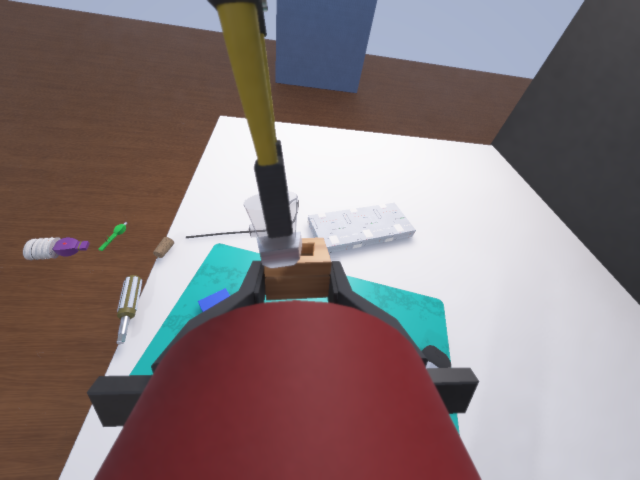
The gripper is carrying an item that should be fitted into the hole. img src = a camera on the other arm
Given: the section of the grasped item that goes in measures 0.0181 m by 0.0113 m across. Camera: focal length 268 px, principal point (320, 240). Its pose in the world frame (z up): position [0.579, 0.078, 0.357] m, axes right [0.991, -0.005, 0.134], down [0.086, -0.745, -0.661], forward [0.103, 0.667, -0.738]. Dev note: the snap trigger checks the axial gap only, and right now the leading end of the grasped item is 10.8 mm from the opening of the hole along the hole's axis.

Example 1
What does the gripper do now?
Tilt the item's tail end 8 degrees right and 3 degrees away from the camera, pivoting on its tip. Shift the item 0.007 m right and 0.027 m away from the camera. Then push it straight in.
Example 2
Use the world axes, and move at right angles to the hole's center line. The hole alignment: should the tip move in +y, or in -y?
+y
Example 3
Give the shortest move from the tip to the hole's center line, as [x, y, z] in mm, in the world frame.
[5.4, 26.1, -8.6]
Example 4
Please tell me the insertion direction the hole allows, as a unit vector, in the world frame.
[0.06, -0.33, -0.94]
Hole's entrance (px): (296, 249)
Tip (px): (282, 261)
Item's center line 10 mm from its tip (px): (278, 240)
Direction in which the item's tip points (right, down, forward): [0.07, 0.84, 0.54]
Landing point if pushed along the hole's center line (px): (282, 282)
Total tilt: 8 degrees
